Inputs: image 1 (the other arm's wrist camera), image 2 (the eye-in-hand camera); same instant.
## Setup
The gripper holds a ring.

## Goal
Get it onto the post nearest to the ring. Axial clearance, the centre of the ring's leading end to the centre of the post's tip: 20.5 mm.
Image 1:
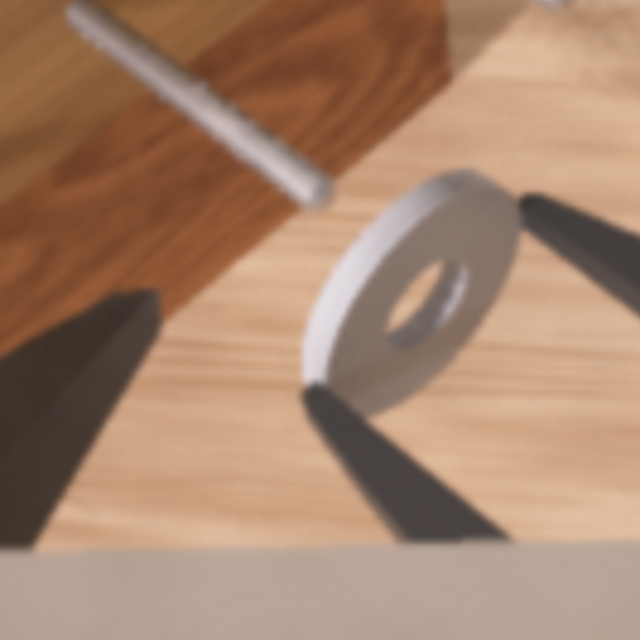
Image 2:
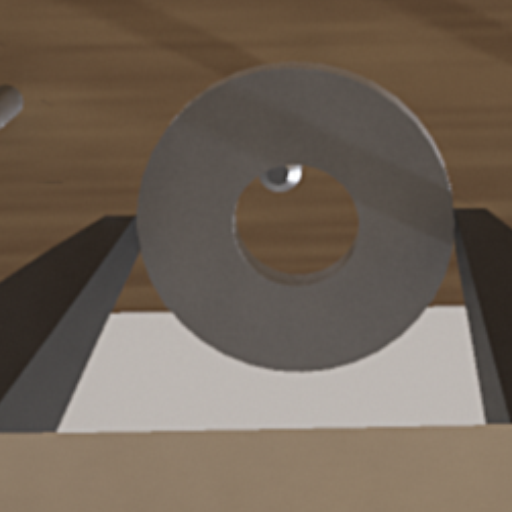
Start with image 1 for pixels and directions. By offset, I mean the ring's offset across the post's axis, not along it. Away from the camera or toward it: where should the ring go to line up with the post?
Away from it
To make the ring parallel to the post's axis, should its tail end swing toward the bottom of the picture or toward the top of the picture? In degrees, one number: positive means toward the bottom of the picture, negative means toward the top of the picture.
0
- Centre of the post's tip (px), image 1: x=328, y=201
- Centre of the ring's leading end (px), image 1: x=403, y=287
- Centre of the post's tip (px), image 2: x=278, y=174
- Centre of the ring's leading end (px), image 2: x=297, y=216
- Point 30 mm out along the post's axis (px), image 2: x=262, y=233
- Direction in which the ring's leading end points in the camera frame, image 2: [0.00, -0.34, 0.94]
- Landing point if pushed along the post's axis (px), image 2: x=304, y=177
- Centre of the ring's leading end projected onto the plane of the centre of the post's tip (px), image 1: x=309, y=214
